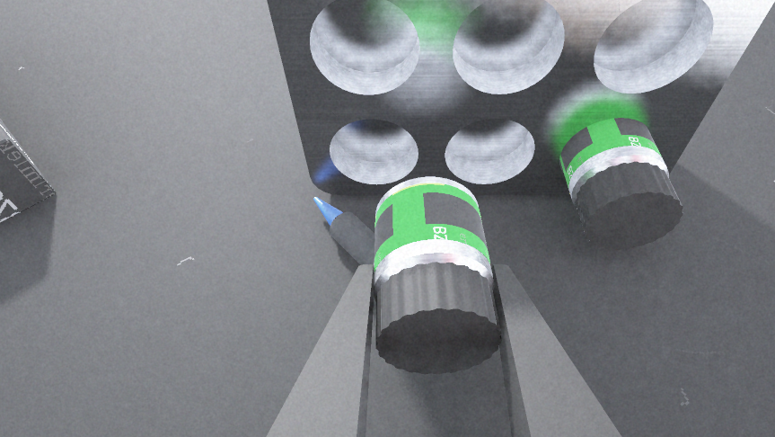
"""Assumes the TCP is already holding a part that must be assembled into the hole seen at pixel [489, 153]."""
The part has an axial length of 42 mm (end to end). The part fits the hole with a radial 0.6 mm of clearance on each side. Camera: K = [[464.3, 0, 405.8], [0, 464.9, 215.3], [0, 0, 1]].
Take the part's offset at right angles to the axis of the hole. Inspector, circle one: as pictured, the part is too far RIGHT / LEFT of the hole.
Left
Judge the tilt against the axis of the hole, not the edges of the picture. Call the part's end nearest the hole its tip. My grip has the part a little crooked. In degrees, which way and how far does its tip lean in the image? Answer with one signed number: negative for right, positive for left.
3.0°
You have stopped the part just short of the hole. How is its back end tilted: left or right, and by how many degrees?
Right, 3.0°
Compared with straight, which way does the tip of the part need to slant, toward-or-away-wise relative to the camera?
Toward the camera
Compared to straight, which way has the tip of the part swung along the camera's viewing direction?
Away from the camera
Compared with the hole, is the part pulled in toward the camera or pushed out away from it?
Pulled in
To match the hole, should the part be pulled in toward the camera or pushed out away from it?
Pushed out
